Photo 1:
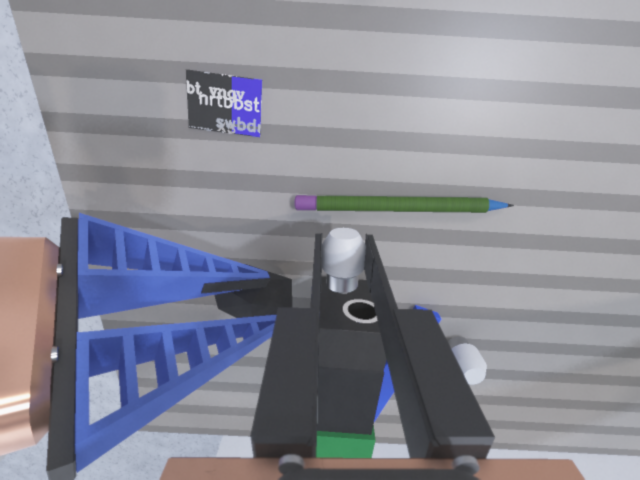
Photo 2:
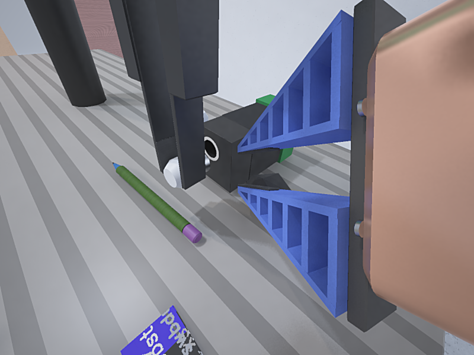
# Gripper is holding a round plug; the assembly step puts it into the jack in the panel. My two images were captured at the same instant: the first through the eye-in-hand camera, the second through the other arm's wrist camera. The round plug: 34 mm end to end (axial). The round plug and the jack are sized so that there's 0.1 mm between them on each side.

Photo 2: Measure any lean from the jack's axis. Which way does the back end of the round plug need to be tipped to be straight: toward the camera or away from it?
The back end needs to be tipped away from the camera.

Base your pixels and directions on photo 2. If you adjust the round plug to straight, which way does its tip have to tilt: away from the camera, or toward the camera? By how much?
Toward the camera, 5 degrees

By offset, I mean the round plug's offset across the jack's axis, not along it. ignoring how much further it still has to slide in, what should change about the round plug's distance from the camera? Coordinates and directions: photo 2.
make it farther

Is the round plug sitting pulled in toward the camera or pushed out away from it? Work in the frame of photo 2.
Pulled in toward the camera, 13.5 mm.

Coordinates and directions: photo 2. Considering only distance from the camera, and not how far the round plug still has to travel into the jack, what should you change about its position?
Move it farther from the camera

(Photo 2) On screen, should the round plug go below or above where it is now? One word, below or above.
above

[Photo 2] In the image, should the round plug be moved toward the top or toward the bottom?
Top
